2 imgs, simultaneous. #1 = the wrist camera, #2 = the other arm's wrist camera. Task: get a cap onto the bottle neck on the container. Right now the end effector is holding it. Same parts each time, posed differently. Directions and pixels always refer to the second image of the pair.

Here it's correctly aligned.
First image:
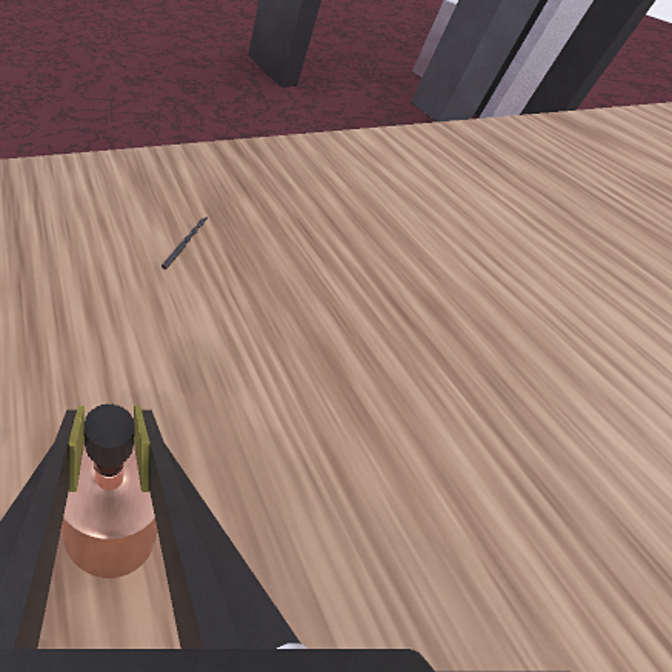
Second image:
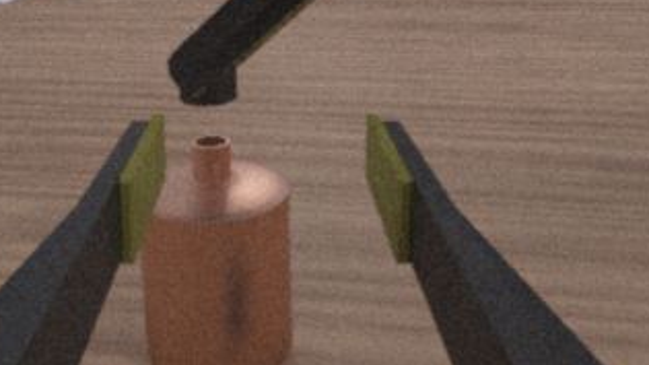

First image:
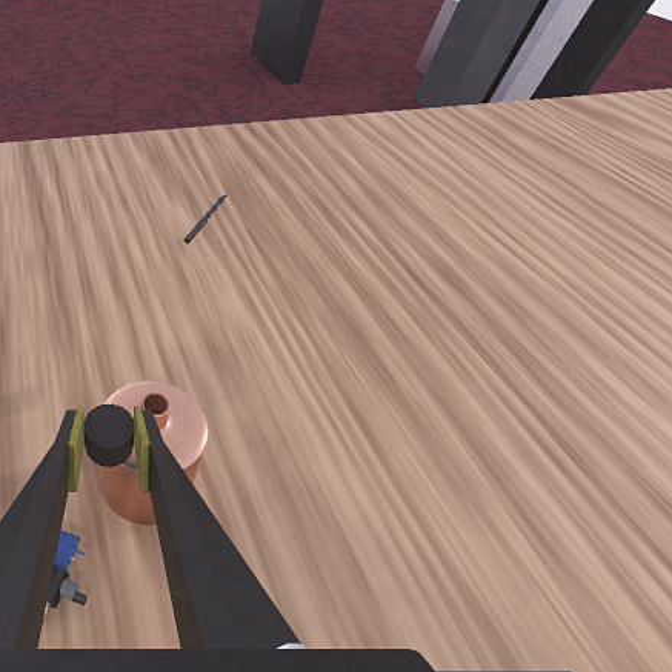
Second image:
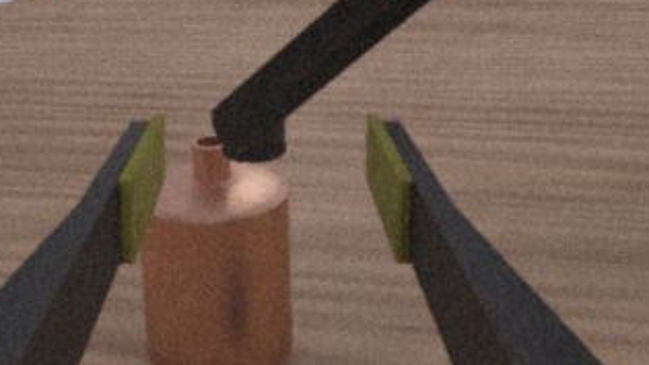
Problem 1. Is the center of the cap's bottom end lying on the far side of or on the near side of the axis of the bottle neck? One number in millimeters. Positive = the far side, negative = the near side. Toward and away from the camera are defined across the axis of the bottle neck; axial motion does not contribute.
-24.5
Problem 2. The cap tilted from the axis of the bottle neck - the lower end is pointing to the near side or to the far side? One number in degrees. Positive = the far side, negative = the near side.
0
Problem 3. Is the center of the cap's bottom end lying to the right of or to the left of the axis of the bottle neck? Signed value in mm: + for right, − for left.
+11.6
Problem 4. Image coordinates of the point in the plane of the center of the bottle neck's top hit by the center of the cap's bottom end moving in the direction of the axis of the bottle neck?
(254, 172)
